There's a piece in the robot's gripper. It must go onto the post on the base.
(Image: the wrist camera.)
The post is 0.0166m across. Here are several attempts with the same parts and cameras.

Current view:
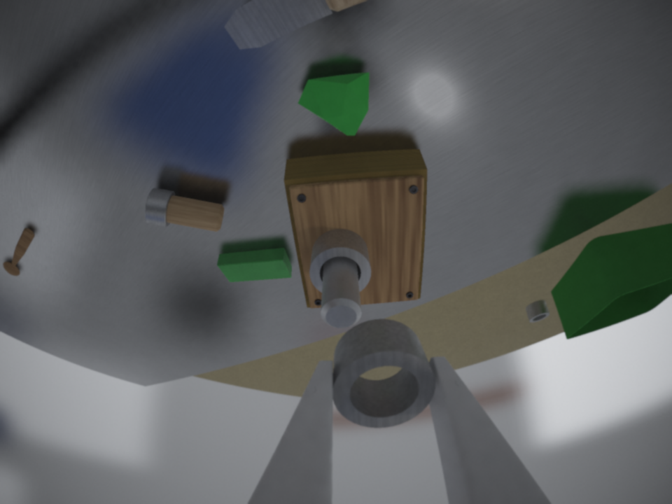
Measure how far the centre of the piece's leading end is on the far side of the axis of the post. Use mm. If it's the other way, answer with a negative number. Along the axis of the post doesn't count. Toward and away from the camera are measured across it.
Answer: -3.6

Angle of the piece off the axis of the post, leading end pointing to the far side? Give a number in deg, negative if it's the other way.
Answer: +16

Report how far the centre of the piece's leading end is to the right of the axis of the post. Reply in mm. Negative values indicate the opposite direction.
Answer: +12.4

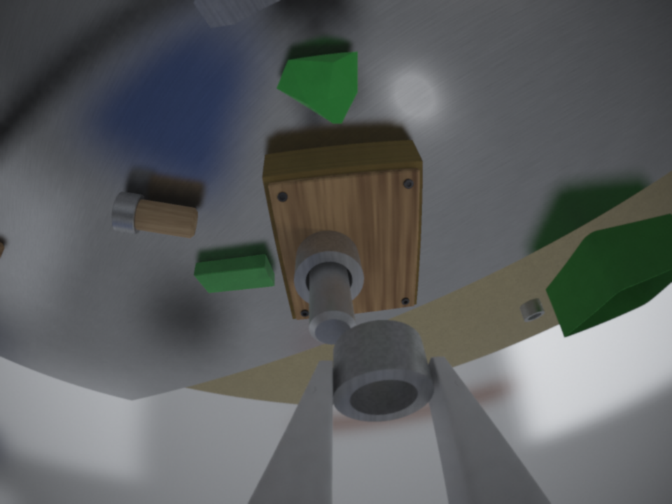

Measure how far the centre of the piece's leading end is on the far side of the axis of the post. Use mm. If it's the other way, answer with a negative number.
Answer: +3.0

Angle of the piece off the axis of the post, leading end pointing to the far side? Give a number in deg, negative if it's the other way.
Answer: 0

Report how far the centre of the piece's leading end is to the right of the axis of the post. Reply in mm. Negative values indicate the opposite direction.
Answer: +14.1

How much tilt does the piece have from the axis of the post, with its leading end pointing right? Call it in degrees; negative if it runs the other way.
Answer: +4

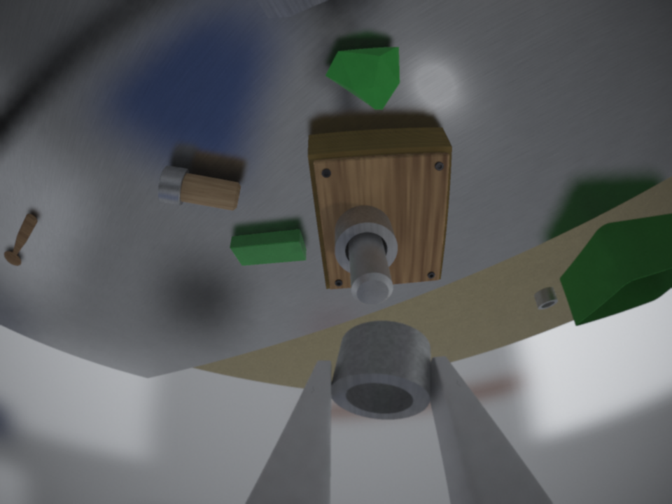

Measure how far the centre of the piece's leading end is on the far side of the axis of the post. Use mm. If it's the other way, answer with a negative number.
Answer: +2.4

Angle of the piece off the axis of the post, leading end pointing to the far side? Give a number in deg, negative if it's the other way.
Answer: -1

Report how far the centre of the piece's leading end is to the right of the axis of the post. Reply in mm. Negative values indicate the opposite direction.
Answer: +1.5

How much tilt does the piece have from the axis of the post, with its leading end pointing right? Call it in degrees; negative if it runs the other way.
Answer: +12

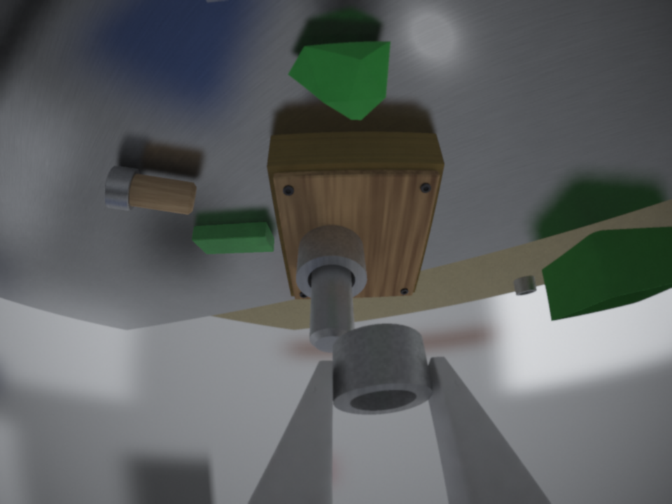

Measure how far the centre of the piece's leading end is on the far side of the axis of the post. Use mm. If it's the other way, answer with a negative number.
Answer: -7.4

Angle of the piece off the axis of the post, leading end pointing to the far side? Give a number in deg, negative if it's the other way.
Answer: 0

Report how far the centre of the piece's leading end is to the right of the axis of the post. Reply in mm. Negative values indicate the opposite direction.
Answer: +15.3

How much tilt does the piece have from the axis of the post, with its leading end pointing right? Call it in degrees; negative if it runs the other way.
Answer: 0

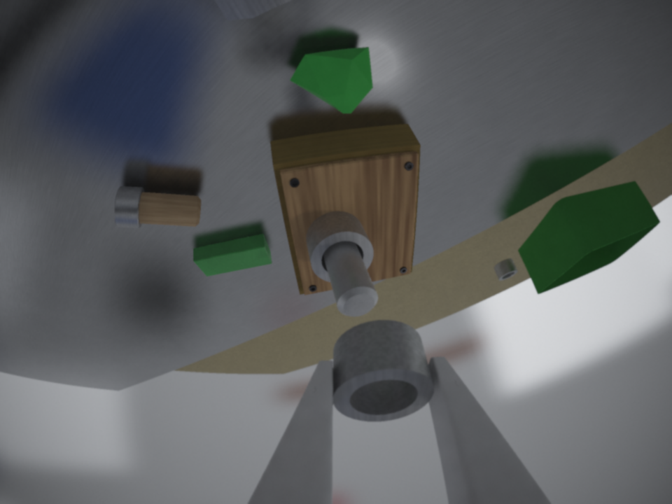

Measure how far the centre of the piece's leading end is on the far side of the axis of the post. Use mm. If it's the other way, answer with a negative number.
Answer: -3.2

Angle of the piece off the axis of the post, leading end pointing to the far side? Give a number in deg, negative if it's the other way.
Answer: +9

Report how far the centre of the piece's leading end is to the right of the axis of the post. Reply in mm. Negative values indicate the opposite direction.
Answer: +1.1

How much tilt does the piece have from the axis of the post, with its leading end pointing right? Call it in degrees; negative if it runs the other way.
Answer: +9

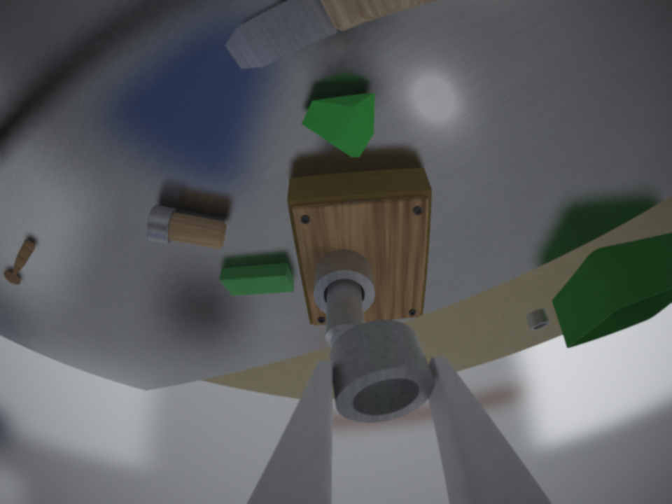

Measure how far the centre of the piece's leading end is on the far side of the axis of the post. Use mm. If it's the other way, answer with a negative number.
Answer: -14.7

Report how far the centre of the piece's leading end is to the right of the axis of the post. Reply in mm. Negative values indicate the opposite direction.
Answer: +10.0

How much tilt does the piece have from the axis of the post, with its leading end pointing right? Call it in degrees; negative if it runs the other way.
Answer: -6

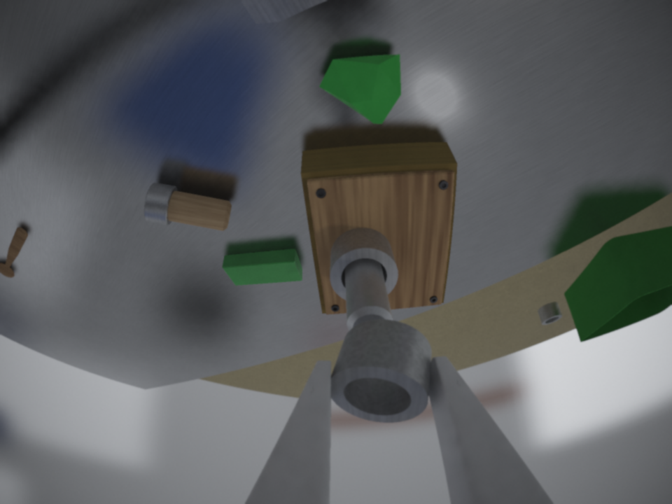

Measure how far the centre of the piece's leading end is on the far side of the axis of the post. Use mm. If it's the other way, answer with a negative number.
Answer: +1.2

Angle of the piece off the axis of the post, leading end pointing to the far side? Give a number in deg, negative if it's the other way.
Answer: +3

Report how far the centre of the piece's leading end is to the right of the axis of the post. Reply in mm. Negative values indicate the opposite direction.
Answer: +4.4

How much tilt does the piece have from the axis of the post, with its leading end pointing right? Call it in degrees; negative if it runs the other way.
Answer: +15

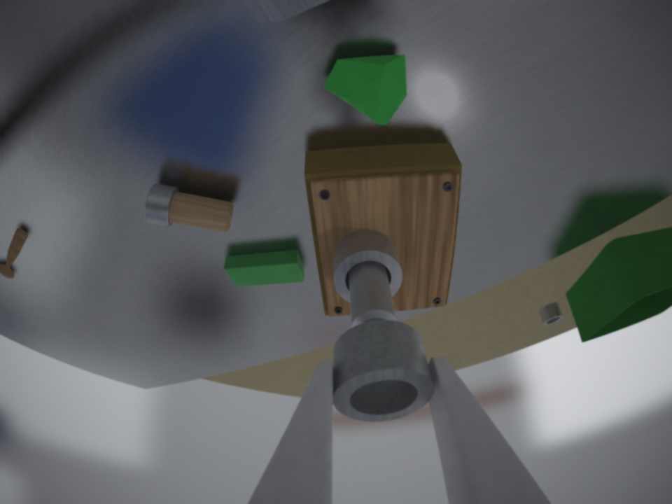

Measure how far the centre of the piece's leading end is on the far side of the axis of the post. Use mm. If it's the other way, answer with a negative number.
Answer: 0.0

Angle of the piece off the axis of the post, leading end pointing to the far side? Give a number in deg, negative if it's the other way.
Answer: 0

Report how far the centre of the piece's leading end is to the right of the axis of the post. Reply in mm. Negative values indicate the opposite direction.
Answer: 0.0

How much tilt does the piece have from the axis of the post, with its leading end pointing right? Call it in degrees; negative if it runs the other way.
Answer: 0
